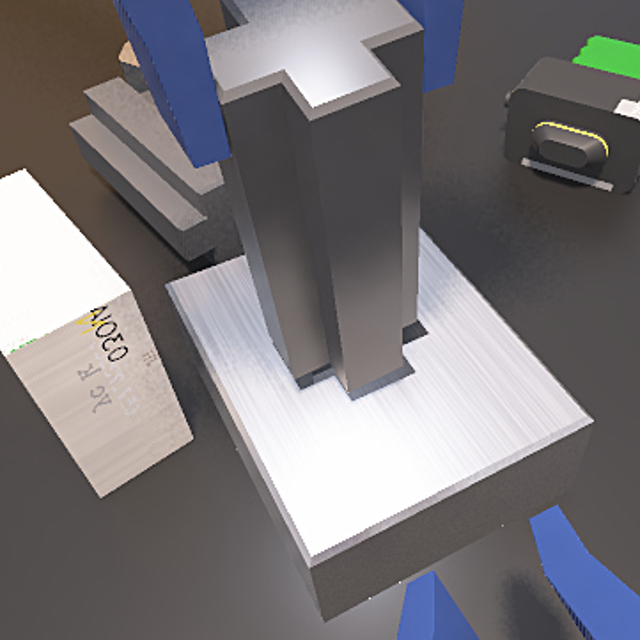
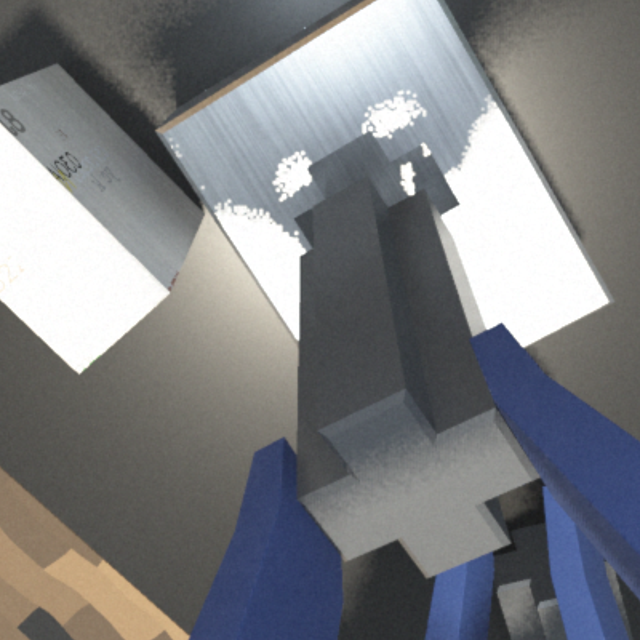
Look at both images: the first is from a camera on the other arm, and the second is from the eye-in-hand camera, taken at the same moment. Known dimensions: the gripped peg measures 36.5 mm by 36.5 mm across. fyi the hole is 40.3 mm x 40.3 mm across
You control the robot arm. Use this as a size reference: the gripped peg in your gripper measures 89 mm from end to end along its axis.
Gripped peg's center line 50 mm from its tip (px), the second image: (394, 355)
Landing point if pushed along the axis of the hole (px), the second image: (373, 232)
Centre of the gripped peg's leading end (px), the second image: (375, 244)

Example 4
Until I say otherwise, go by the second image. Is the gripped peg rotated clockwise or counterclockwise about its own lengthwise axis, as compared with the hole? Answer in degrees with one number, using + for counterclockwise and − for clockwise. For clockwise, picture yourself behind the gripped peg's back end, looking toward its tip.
0
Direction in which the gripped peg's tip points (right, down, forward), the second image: [0.04, -0.38, 0.92]
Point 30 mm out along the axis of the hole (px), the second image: (385, 247)

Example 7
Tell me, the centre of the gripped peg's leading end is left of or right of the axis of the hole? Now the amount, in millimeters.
Left, 2.1 mm

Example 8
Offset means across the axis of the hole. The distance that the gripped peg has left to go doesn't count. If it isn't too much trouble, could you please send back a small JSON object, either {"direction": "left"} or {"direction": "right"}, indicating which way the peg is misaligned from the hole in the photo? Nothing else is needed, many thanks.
{"direction": "left"}
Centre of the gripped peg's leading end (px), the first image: (343, 330)
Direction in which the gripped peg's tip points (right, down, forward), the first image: [0.02, 0.51, 0.86]

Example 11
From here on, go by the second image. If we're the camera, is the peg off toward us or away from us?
away from us

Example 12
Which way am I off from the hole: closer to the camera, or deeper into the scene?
Deeper into the scene.

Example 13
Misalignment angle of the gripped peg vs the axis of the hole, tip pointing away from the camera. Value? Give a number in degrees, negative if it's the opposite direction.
-8

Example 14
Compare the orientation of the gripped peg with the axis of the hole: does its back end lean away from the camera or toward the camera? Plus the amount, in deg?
Away, 8 degrees
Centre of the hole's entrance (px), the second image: (376, 211)
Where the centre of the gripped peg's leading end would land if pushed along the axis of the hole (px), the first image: (346, 353)
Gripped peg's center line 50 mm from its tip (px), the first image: (326, 199)
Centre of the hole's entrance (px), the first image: (350, 337)
